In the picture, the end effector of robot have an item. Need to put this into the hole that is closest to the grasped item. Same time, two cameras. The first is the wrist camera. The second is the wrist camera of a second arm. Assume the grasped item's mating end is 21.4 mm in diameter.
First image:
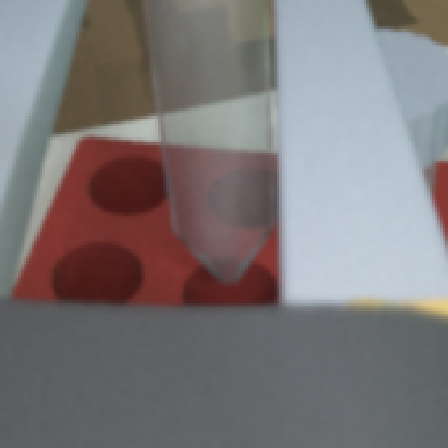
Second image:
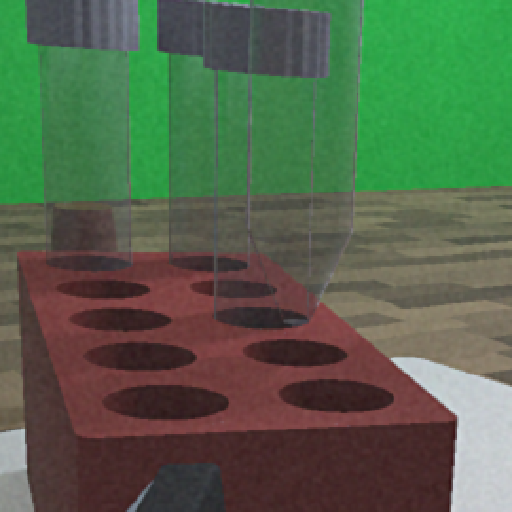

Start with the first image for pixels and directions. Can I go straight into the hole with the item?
Yes. It's lined up and straight, so guide it straight in.
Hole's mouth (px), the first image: (230, 292)
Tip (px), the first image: (229, 274)
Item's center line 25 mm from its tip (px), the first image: (222, 199)
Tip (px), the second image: (296, 321)
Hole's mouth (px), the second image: (295, 352)
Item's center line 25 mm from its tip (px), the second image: (300, 200)
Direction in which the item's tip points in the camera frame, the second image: [-0.09, 0.94, 0.33]
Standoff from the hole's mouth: 6.6 mm
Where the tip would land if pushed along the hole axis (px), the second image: (295, 352)
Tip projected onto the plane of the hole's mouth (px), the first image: (230, 292)

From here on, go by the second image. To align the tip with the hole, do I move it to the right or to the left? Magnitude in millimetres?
0.0 mm

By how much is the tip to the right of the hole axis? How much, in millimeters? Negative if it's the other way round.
0.0
